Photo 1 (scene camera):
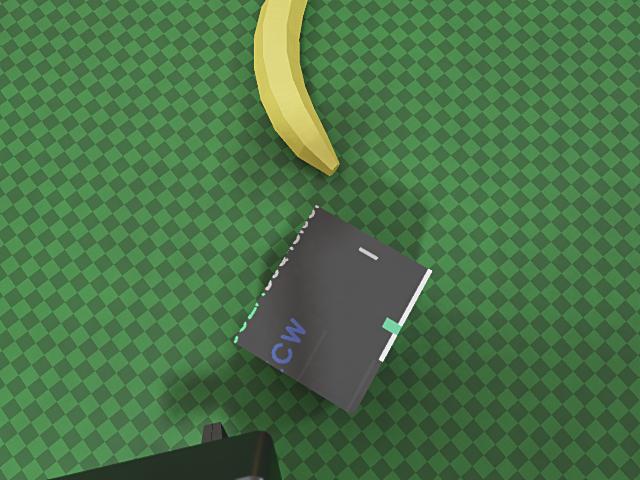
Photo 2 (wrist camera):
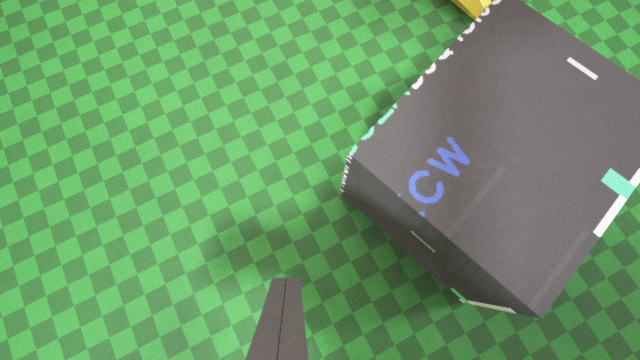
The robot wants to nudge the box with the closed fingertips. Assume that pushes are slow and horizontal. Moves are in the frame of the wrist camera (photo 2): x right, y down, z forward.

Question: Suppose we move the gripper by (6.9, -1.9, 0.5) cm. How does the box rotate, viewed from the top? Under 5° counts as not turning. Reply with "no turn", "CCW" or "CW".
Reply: CCW

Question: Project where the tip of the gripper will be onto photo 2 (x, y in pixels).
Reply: (510, 229)

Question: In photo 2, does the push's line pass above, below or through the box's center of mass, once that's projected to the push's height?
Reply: Below it

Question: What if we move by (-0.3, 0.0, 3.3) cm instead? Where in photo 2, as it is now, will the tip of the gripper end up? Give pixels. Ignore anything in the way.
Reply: (287, 268)
